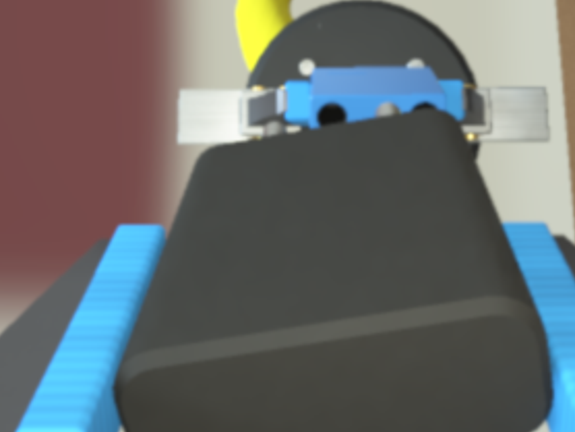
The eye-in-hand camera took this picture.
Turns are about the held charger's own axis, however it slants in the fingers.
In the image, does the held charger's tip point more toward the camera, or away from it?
Away
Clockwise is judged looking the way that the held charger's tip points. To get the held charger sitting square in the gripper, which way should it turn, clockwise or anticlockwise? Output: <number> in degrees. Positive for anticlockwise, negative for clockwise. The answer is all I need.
-10
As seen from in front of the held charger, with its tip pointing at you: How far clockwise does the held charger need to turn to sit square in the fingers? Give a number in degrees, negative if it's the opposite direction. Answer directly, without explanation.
-10
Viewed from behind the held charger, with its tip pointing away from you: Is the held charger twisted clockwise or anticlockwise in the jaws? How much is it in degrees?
10° anticlockwise
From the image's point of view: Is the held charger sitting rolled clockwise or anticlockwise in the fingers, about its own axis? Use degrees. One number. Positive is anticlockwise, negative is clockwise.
10
